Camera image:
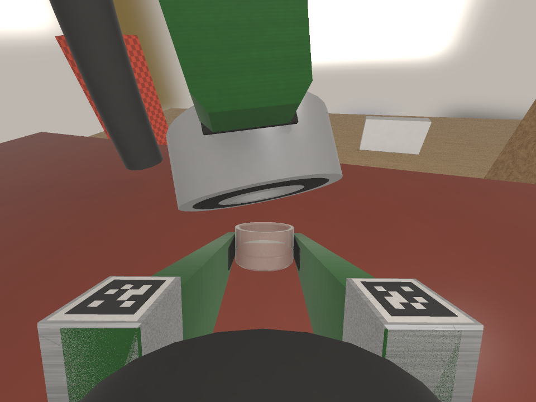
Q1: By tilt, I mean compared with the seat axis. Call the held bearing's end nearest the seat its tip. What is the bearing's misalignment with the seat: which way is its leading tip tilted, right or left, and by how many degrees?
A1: Right, 12.0 degrees

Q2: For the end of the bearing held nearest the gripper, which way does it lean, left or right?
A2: left

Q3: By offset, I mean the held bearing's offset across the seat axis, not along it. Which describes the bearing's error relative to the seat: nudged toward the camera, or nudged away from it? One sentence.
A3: It's nudged toward the camera.

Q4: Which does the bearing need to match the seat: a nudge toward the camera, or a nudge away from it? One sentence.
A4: It needs a nudge away from the camera.

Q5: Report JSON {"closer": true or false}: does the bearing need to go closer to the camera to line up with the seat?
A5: {"closer": false}

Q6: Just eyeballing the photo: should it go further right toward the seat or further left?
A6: It should go further right.

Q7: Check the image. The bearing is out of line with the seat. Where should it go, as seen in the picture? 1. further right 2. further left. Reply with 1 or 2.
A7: 1

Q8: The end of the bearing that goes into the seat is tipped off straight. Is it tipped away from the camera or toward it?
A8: toward

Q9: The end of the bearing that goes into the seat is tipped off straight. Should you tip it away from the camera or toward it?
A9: away

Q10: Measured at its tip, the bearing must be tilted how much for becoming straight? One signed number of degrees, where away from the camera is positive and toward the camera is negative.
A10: +7.8°
